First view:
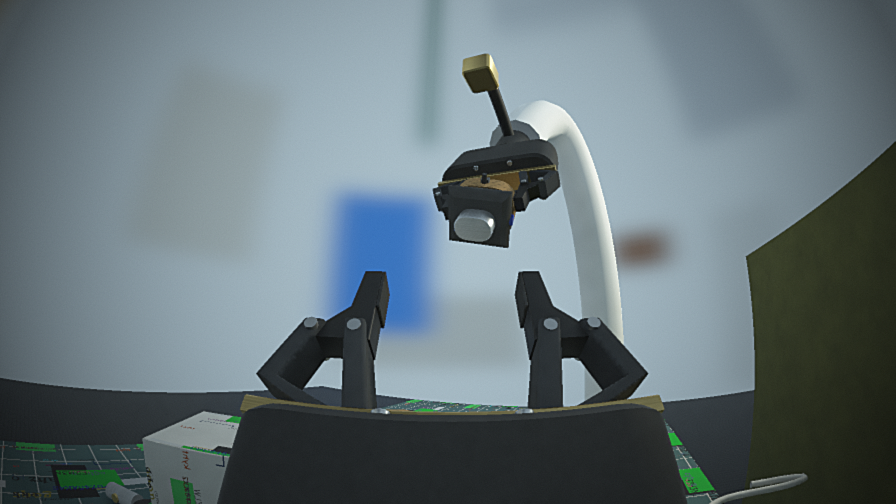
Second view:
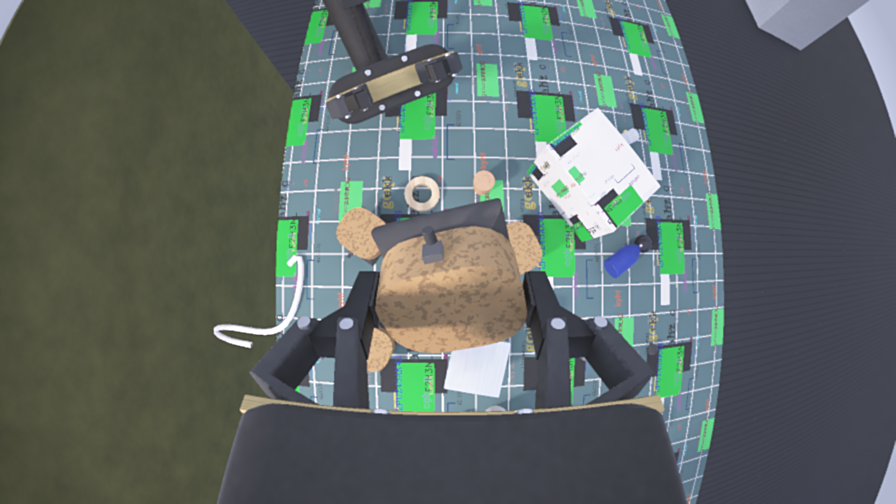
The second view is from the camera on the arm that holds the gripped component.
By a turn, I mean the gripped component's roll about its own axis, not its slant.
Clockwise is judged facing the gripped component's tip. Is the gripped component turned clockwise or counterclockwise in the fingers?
Clockwise

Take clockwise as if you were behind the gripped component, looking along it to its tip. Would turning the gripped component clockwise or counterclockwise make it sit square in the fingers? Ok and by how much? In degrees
Clockwise, 14.9°

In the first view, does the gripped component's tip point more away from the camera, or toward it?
Toward

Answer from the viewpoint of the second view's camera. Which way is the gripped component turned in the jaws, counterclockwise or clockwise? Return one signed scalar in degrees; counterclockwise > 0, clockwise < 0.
14.9

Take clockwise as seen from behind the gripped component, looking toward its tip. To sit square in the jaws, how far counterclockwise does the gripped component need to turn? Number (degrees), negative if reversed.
-14.9
